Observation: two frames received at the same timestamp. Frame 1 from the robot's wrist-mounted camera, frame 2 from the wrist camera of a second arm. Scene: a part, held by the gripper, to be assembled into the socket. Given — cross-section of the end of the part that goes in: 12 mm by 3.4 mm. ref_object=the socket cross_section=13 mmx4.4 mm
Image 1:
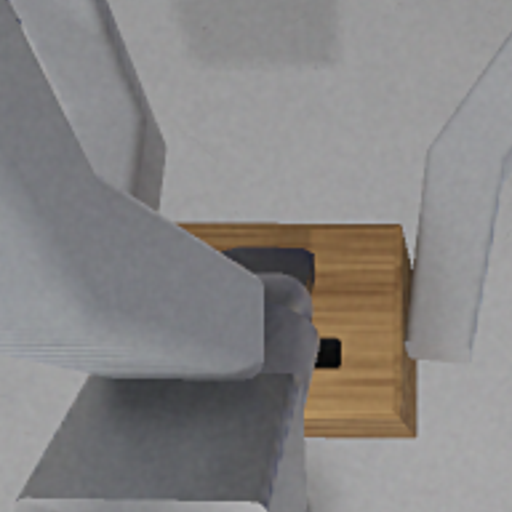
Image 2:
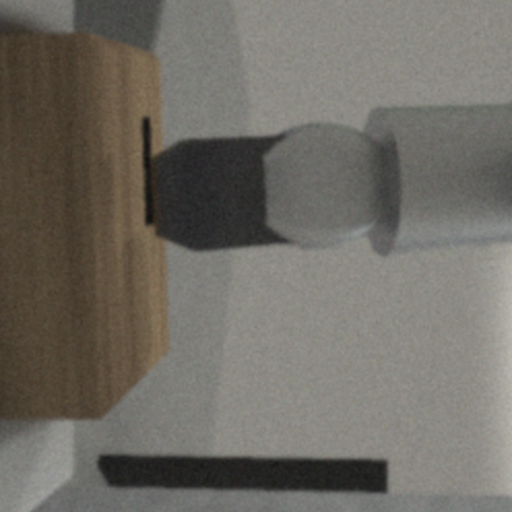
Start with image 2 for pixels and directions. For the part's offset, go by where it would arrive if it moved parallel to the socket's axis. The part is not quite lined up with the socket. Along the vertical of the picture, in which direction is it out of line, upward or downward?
Downward

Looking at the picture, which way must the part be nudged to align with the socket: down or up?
Up

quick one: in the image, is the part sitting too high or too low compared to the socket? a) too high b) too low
b

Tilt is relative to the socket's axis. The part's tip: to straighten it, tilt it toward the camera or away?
Away, by 31°.

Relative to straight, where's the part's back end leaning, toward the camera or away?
It's leaning away from the camera.

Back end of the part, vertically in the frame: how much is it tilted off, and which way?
3°, up

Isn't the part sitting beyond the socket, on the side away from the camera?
No

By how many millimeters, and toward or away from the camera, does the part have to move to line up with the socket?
12.3 mm away from the camera.

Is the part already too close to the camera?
Yes
